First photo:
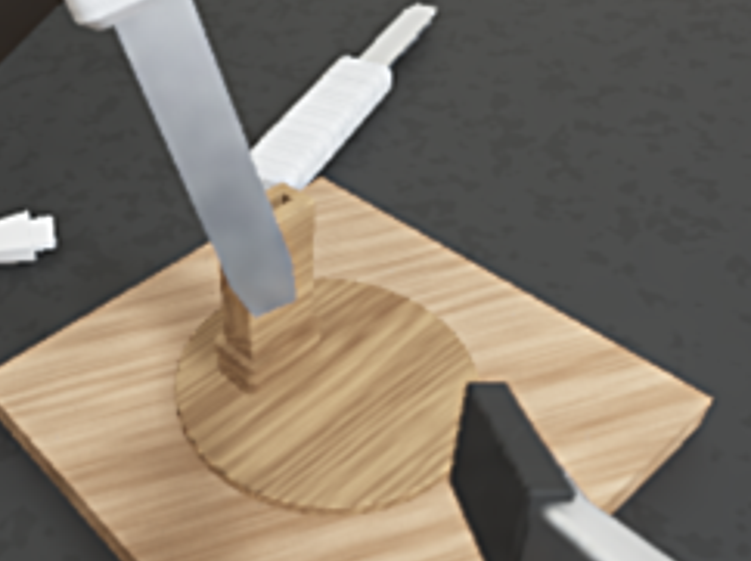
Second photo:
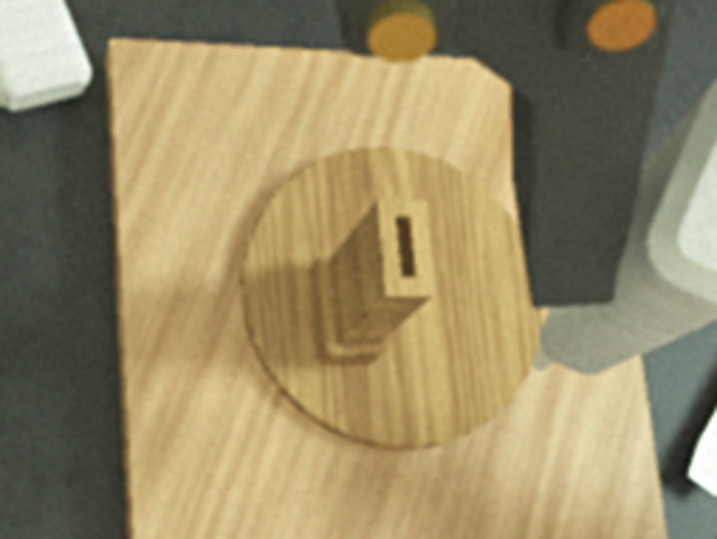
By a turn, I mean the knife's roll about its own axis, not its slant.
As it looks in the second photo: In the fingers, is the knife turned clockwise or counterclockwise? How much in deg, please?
27° clockwise
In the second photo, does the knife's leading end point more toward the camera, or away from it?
Away
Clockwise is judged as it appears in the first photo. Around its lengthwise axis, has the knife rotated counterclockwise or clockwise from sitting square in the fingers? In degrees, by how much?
27° clockwise
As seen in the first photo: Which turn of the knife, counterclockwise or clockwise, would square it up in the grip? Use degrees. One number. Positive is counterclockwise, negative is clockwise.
+27
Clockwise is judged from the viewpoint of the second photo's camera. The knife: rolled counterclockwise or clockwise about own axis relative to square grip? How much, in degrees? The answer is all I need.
27° clockwise
